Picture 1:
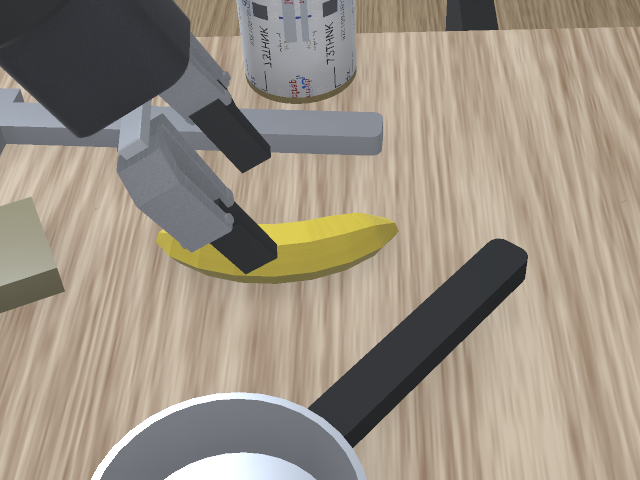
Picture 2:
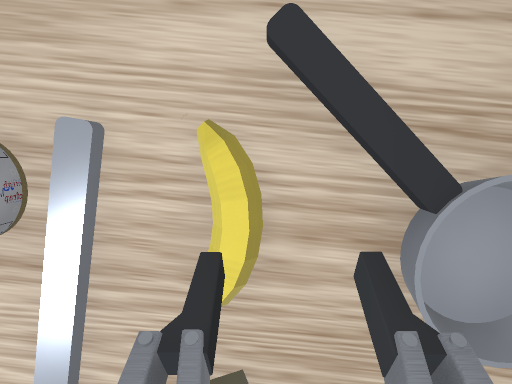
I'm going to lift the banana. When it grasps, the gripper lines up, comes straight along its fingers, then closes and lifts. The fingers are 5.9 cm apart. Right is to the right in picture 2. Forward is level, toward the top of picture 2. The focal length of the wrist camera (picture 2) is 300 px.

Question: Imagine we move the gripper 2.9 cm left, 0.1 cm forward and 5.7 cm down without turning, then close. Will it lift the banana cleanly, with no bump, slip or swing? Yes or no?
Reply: Yes

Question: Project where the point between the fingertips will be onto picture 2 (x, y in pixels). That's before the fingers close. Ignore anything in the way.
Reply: [237, 229]

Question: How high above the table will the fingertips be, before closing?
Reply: 1.7 cm
